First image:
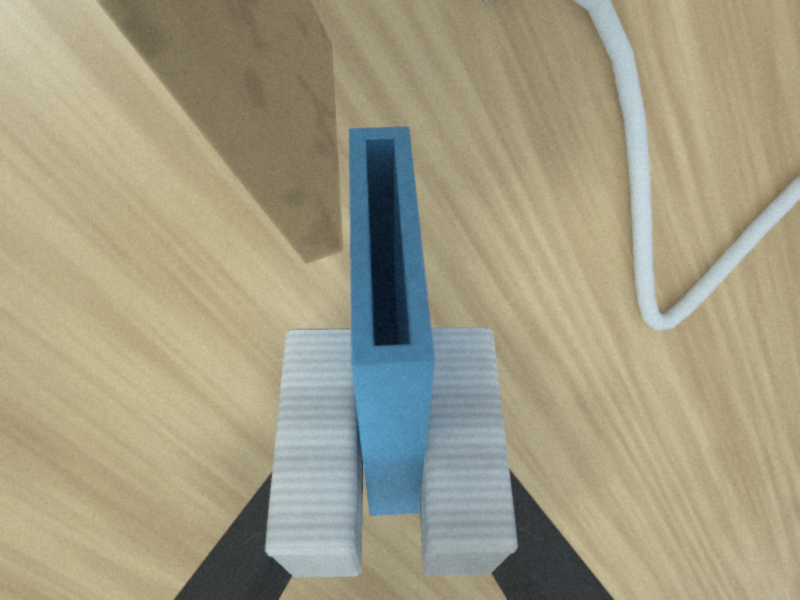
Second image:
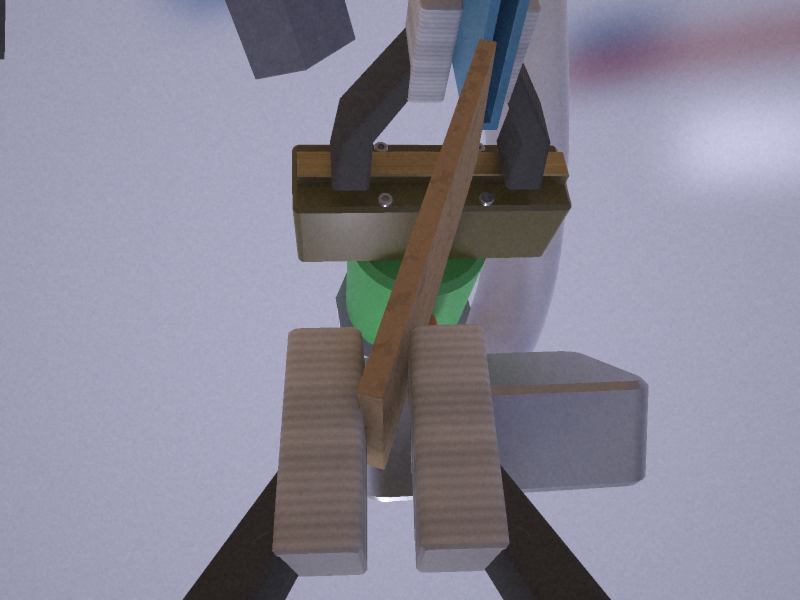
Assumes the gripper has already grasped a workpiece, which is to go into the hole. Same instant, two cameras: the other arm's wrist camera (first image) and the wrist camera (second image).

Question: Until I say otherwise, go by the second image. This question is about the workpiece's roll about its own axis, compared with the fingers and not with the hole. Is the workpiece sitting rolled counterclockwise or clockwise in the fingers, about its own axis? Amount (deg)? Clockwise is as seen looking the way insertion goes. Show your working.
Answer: Across its leading end, its midline runs from (470, 106) to (485, 109)
Square in the fingers, that would run from (470, 106) to (485, 109)
So it's rolled about 0°
Answer: 0 deg
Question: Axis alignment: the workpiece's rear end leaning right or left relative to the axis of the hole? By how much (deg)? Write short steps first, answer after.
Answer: Leading end at (477, 107)
50 mm back along its center line: (411, 314)
If it were straight, that would be at (526, 327)
The difference has a component of 106.0 px left
At about 6.38 px/mm, that's 106.0 / 6.38 = 16.6 mm
Its rear end leans asin(16.6 / 50) = 19° that way, so its leading end points right
Answer: Left, 19 deg
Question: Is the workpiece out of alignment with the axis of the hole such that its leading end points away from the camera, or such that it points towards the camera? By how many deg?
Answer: Away, 8 deg
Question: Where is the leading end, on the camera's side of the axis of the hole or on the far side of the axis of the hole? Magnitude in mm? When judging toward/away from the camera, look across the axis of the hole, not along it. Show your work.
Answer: The second image: leading end at (477, 107), hole at (495, 67)
The first image: leading end at (322, 137), hole at (385, 226)
Let g be the gap along the axis, d the offset away from the second image's camera, and s the offset to the right in the second image
s ≈ -5.2 mm
In the second image it looks 6.0 mm out along the axis: 0.64 g + 0.77 d + 0.02 s = 6.0
In the first image it looks 8.1 mm out along the axis: 0.7 g - 0.66 d + 0.28 s = 8.1
Solving: g = 11.8 mm, d = -1.9 mm
Answer: Camera's side, 1.9 mm
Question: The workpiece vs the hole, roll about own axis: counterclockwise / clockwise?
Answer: Counterclockwise
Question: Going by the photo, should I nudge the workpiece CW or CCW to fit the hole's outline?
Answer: Nudge it 2° CW.
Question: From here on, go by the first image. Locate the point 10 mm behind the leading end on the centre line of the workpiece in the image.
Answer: (263, 39)
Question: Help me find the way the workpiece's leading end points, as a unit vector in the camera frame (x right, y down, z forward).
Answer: [0.36, 0.54, 0.76]
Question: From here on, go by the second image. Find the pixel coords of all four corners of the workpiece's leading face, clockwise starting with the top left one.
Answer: (479, 38), (497, 41), (476, 163), (462, 160)
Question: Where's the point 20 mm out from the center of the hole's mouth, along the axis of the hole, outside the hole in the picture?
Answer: (512, 135)
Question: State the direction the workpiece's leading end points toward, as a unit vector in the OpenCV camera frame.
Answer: [0.28, -0.82, 0.50]
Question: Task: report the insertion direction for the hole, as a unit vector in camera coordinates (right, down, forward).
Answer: [-0.08, -0.86, 0.50]
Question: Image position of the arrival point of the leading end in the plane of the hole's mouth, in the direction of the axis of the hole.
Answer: (469, 68)
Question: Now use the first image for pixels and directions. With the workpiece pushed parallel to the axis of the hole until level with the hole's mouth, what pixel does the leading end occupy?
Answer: (333, 229)
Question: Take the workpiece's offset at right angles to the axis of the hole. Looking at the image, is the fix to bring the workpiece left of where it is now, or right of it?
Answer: The fix is to bring it right.
